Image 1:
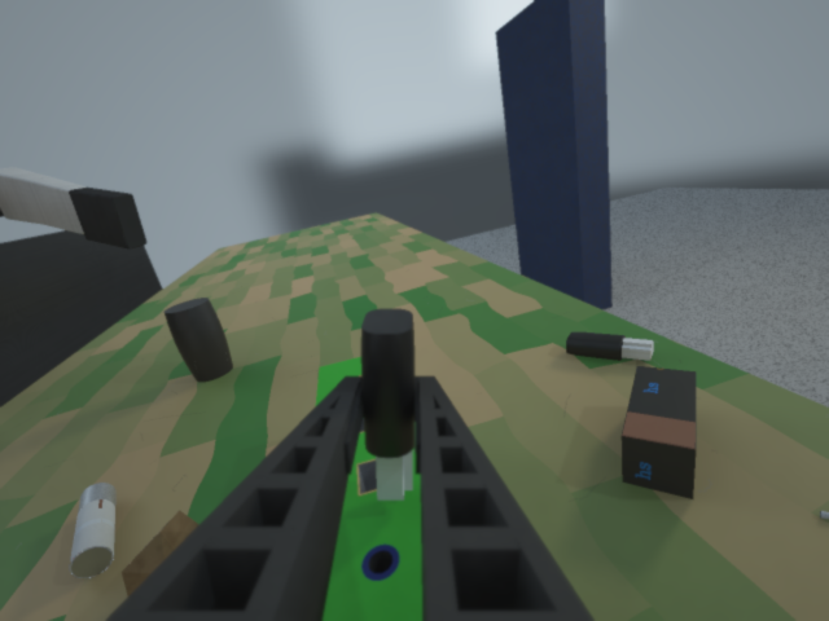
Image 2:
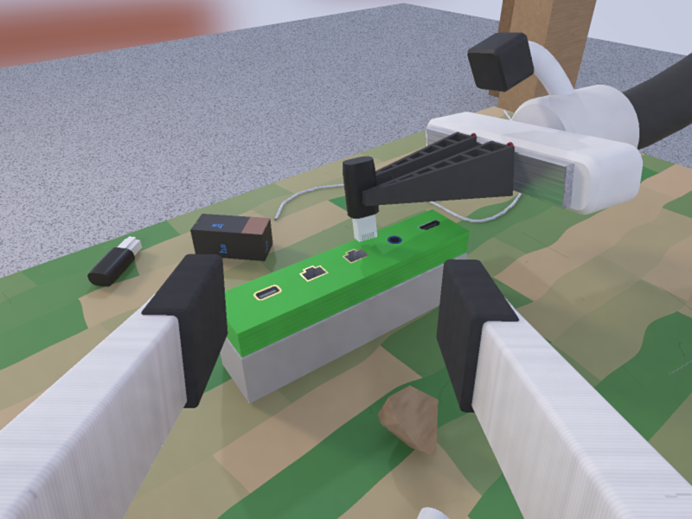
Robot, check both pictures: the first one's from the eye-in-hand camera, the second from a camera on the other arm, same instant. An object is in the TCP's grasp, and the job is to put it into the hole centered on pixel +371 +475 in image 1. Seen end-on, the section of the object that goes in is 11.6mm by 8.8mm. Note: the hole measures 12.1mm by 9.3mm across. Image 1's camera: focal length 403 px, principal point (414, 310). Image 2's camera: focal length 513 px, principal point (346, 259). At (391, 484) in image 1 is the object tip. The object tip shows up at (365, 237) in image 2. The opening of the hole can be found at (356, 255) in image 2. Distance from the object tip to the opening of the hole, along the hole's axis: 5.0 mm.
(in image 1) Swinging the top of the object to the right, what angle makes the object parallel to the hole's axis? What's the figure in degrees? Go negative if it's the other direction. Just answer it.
-11.0
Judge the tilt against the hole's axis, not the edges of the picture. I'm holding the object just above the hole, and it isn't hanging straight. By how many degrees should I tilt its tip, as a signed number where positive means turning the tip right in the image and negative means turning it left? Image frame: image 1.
11.0°
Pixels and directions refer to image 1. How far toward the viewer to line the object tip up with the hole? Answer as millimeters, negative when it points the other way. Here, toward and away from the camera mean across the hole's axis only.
-12
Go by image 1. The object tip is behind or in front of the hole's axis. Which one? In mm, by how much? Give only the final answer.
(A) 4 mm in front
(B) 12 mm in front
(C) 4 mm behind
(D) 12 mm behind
B
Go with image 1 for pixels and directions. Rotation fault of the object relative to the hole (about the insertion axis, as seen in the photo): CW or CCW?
CW
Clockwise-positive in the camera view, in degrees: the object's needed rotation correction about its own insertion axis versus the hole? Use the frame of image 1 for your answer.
-10.2°
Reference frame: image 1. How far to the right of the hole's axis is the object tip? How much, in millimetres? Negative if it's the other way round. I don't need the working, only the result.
5
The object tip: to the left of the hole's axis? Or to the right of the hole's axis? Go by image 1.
Right
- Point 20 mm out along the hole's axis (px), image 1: (354, 418)
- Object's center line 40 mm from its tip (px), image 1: (388, 344)
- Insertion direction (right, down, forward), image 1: [0.19, 0.92, 0.34]
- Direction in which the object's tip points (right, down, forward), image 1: [0.00, 0.95, 0.32]
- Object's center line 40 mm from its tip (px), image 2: (359, 171)
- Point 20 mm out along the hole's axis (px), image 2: (356, 226)
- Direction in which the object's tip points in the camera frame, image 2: [0.11, 0.89, 0.44]
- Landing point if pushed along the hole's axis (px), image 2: (365, 244)
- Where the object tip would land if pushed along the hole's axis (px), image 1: (395, 498)
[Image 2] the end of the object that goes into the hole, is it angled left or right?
right
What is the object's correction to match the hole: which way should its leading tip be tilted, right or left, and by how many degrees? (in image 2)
Left, 6.2 degrees
